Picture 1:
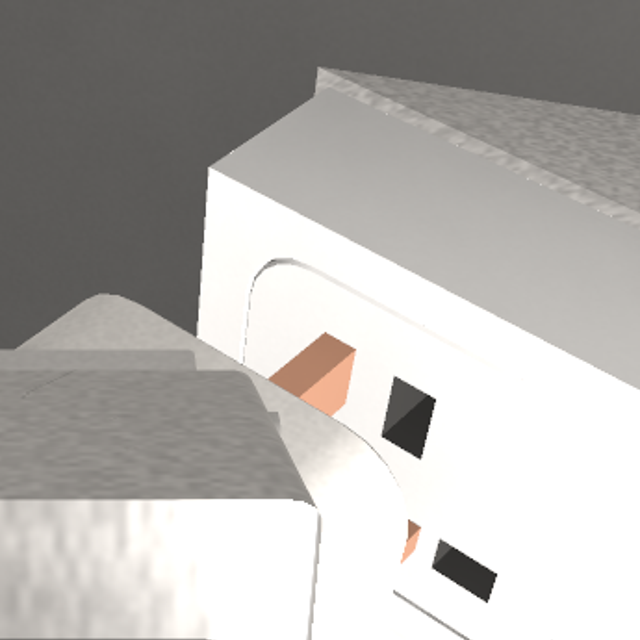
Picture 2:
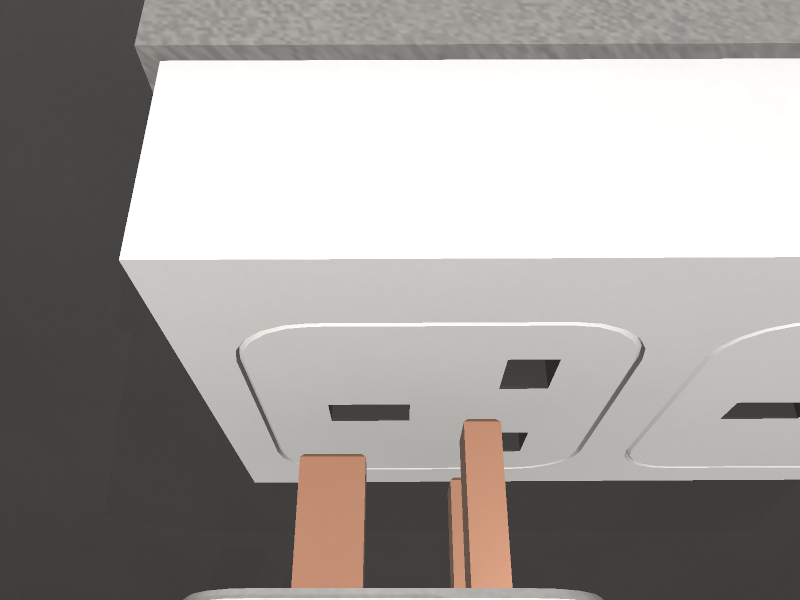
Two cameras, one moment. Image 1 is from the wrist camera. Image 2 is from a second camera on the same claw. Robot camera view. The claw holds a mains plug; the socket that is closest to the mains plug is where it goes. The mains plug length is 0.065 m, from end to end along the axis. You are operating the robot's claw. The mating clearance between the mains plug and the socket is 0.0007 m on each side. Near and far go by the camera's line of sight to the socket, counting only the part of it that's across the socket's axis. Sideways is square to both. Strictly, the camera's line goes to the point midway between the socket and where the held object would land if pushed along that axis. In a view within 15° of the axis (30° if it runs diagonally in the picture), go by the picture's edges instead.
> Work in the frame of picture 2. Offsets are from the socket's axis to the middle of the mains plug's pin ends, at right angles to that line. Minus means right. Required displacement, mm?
-4.8 mm
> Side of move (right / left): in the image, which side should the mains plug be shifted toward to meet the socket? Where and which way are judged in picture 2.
Right
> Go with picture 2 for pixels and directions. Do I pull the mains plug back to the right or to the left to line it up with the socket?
right
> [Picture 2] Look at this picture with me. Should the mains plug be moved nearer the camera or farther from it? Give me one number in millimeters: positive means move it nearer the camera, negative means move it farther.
+7.9 mm
